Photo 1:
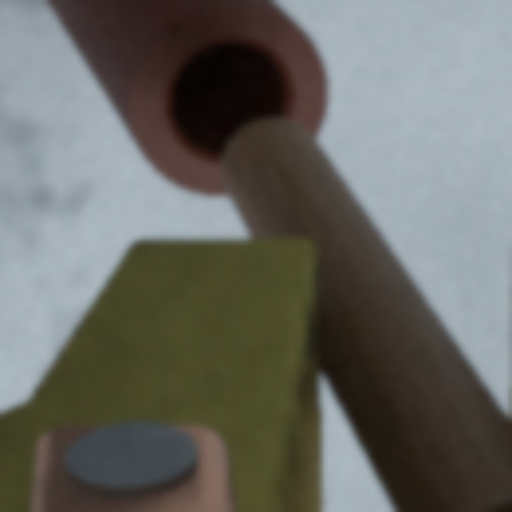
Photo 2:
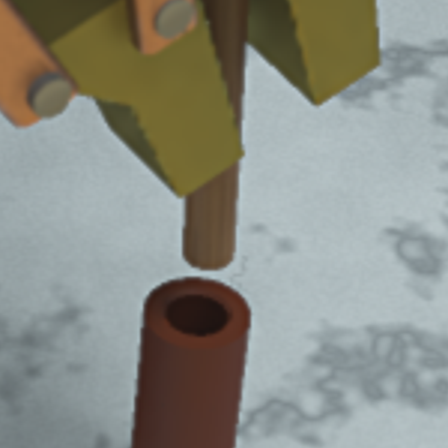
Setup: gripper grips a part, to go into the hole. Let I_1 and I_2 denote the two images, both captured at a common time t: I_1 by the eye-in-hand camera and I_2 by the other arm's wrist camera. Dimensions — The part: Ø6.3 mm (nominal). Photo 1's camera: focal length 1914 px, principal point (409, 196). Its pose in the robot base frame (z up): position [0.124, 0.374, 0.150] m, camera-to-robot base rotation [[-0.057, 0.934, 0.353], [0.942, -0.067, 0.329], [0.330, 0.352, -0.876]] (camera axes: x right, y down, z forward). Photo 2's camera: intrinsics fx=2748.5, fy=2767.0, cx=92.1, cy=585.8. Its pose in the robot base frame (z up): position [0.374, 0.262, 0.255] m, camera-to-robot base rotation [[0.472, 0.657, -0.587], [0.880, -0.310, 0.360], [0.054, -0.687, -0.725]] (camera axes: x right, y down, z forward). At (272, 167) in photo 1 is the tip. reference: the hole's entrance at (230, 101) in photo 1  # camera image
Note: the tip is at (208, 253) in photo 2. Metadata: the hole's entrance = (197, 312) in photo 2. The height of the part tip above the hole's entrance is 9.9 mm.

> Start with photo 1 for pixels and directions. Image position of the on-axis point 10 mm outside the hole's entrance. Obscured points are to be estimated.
(272, 152)
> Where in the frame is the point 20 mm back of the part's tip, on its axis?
(354, 303)
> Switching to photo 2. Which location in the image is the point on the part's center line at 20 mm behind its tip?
(214, 118)
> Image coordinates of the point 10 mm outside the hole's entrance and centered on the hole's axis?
(204, 248)
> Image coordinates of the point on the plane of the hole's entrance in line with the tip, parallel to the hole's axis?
(201, 317)
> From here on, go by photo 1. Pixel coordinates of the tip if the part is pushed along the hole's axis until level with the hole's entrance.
(231, 115)
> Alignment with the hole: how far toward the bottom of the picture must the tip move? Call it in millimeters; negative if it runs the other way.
-1.0
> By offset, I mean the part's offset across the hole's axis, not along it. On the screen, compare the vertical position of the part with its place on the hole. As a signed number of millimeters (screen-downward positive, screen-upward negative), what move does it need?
-1.0 mm
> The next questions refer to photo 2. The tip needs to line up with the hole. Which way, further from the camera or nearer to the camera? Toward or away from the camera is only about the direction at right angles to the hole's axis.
Further
